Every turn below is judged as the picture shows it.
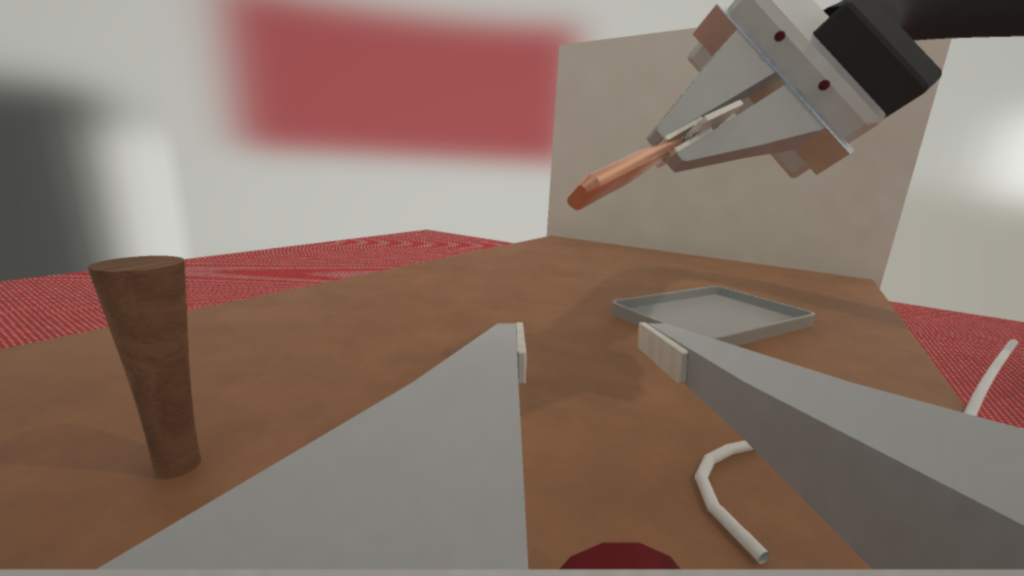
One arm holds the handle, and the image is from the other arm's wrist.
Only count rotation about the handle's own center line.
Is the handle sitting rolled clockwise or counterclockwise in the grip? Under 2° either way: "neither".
neither
